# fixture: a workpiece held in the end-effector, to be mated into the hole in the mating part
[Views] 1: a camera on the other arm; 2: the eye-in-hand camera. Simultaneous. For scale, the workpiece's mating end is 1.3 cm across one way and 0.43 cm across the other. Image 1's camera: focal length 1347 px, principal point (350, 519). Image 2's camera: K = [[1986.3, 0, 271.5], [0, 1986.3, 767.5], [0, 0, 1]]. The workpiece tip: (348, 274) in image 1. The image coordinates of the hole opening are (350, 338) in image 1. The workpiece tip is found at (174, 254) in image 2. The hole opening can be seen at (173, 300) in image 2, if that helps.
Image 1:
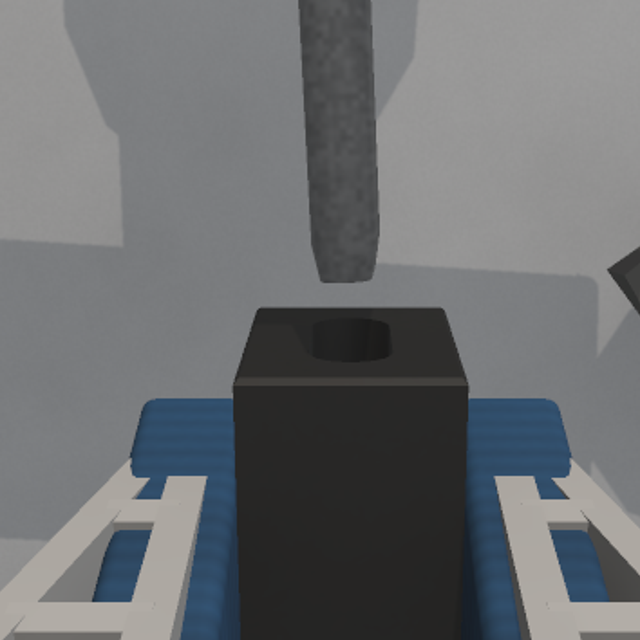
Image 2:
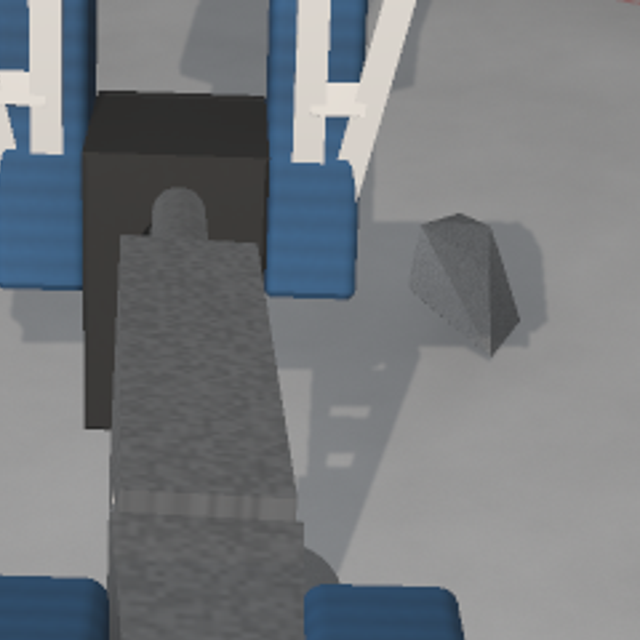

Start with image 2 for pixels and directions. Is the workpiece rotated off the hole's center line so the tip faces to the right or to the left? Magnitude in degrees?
3 degrees left

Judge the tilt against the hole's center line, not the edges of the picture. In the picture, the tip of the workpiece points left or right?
left

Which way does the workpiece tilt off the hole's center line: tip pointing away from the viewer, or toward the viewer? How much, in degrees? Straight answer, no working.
4 degrees toward

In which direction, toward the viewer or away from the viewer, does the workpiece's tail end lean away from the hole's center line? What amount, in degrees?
4 degrees away

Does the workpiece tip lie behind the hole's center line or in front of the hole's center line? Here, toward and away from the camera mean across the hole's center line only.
in front

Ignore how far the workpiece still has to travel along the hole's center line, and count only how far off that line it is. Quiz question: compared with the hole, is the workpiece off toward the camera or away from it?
Toward it

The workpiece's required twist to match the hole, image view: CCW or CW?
CCW
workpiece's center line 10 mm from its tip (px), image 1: (341, 125)
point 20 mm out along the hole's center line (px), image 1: (350, 58)
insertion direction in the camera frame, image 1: [0.00, 0.94, 0.35]
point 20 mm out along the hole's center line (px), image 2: (167, 377)
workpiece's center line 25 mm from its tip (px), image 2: (182, 376)
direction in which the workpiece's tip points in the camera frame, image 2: [-0.06, -0.56, 0.82]
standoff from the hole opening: 5.9 mm
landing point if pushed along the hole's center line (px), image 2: (176, 235)
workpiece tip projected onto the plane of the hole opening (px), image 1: (348, 356)

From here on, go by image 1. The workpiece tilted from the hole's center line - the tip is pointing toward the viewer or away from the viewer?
toward

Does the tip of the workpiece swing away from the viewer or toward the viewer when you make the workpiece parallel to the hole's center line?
away

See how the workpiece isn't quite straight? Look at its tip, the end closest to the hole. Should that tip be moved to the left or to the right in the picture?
Left

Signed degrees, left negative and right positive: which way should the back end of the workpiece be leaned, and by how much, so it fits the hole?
+3°
